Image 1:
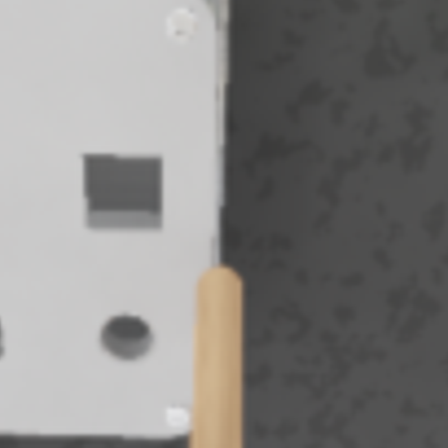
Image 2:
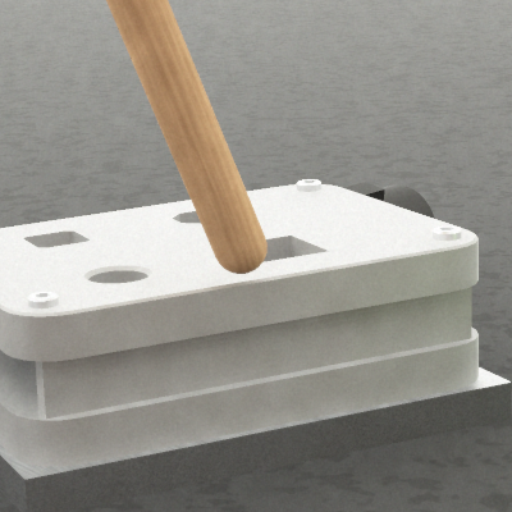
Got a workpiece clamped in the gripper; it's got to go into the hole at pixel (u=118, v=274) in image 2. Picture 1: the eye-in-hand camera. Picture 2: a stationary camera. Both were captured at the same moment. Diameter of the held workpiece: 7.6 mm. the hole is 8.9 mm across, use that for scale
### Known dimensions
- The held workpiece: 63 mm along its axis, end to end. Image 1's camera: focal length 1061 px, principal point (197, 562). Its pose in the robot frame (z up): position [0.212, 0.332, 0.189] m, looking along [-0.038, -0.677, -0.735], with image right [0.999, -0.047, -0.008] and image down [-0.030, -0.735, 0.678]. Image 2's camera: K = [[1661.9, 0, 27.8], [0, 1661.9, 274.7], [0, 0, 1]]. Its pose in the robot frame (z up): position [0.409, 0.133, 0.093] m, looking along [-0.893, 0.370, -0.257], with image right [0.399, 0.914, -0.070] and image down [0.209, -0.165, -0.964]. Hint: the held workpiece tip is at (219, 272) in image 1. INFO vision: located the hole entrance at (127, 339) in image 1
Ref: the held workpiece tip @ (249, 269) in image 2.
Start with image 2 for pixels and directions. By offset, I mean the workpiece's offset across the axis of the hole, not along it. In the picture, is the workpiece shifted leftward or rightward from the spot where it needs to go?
It's shifted rightward.

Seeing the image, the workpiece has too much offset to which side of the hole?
The right

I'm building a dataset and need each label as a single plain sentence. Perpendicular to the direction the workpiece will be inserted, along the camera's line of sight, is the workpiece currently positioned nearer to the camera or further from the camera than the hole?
It is positioned nearer to the camera.

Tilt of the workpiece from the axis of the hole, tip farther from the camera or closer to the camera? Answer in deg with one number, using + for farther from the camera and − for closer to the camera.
9

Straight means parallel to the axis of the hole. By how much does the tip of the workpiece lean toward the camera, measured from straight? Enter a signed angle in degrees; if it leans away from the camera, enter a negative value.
-9°

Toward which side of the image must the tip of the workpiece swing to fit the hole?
Left

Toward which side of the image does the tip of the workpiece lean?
Right
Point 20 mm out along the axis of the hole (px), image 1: (120, 405)
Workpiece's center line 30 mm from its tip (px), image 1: (216, 427)
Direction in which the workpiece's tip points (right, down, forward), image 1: [0.02, -0.89, 0.45]
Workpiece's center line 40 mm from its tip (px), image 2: (143, 15)
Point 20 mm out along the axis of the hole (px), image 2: (110, 141)
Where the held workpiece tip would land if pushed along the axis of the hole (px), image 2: (250, 283)
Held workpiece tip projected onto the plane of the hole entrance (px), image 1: (218, 267)

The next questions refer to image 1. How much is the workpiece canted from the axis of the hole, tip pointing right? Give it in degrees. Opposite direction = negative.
-1
